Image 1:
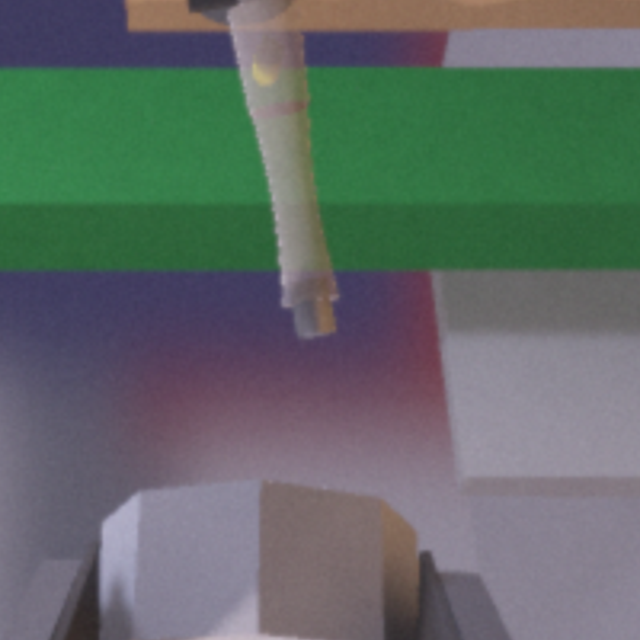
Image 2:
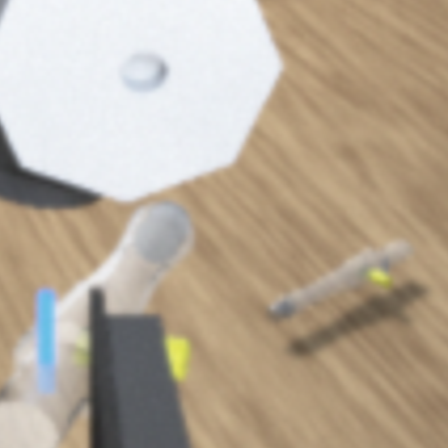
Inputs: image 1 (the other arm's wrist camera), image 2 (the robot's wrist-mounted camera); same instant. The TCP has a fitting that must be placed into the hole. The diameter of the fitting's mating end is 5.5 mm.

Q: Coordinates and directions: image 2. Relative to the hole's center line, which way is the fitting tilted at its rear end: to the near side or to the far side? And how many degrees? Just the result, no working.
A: 15 degrees to the near side
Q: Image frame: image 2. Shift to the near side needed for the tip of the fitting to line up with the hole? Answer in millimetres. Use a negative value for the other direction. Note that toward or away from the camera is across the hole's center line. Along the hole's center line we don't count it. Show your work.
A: Image 2: tip at [169, 221], hole at [144, 73]
Image 1: tip at [316, 335], hole at [263, 531]
Let g be the gap along the axis, d the offset away from image 2's camera, and s the offset to the right in image 2
s ≈ -1.5 mm
In image 2 it looks 18.7 mm out along the axis: 0.43 g + 0.9 d + 0.01 s = 18.7
In image 1 it looks 27.9 mm out along the axis: 0.96 g - 0.06 d - 0.26 s = 27.9
Solving: g = 29.1 mm, d = 6.9 mm
So: +6.9
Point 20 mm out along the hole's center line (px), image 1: [266, 392]
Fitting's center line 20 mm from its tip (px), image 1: [294, 197]
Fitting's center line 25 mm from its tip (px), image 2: [120, 291]
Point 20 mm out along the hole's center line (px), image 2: [161, 138]
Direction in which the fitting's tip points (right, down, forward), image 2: [0.37, -0.22, 0.90]
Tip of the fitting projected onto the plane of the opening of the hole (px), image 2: [144, 119]
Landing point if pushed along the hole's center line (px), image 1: [316, 533]
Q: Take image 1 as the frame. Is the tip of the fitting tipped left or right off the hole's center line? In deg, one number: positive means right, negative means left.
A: +10
